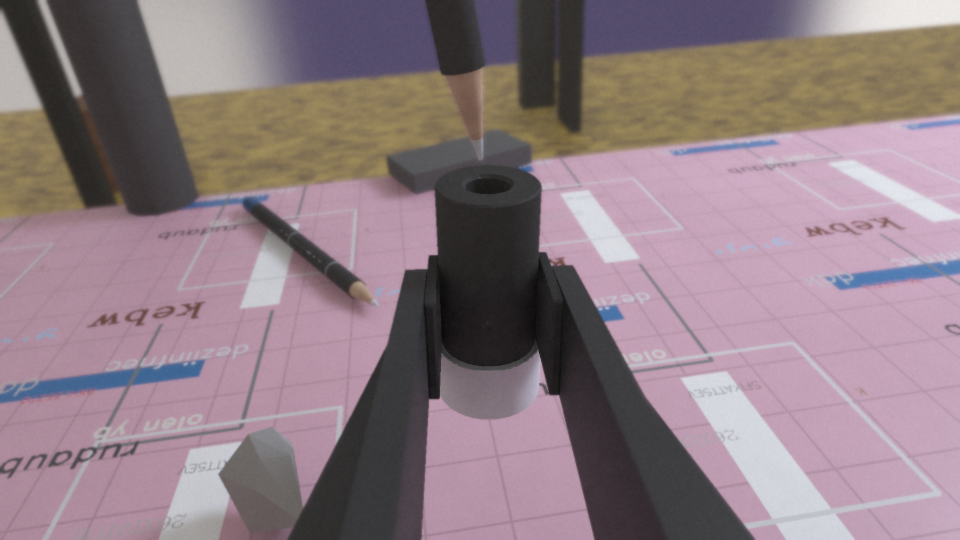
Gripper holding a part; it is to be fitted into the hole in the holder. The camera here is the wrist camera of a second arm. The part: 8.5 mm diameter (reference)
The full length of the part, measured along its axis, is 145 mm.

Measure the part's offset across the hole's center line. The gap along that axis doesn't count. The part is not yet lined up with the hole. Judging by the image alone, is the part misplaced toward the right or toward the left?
Toward the left
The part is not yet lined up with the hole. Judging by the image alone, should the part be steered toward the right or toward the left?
Toward the right
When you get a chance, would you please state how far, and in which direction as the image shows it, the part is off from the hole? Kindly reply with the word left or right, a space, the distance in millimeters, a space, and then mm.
left 1.4 mm
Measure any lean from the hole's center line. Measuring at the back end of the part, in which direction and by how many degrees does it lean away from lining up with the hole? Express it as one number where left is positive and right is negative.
+10°
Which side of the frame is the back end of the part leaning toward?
Left
